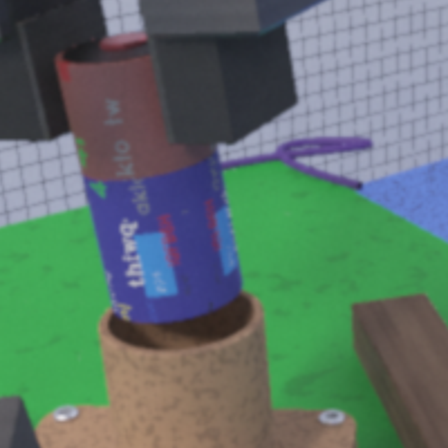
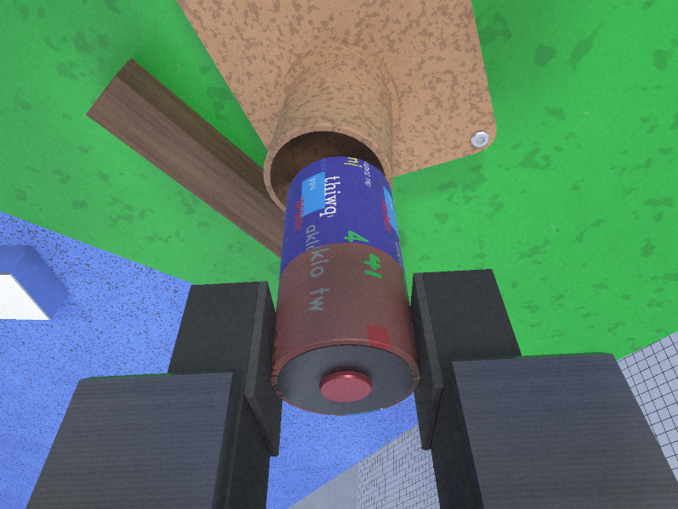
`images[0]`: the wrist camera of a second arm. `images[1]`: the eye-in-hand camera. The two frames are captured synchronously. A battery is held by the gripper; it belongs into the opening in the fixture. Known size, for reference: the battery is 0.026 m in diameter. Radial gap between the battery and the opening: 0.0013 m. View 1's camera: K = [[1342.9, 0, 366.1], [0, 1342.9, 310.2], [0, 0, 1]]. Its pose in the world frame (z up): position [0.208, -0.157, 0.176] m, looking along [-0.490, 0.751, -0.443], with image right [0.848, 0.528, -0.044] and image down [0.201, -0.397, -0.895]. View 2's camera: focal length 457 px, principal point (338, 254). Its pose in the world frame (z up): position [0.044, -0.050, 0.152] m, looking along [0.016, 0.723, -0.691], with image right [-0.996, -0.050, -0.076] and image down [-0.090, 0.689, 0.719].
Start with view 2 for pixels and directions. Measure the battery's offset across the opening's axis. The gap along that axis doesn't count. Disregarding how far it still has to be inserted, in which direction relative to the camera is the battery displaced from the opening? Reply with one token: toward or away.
away

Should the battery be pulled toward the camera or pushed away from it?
pulled

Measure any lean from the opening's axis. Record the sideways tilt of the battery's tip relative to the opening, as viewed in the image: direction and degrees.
Left, 5°

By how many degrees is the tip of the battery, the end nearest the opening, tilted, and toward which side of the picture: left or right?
5° to the left

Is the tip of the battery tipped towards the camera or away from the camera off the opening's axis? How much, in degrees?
Away, 1°
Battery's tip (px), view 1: (178, 295)
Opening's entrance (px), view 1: (181, 315)
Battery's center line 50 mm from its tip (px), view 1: (126, 45)
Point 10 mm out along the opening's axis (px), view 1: (175, 269)
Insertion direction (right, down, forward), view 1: [0.04, 0.90, 0.44]
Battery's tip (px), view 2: (339, 200)
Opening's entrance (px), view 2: (327, 182)
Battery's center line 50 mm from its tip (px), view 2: (345, 383)
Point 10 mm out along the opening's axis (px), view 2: (323, 208)
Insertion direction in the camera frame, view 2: [0.08, -0.72, 0.69]
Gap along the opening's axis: 2 mm
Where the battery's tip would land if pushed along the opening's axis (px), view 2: (340, 194)
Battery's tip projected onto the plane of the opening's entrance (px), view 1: (179, 305)

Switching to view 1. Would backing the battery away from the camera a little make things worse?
Yes

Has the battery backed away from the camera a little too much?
Yes
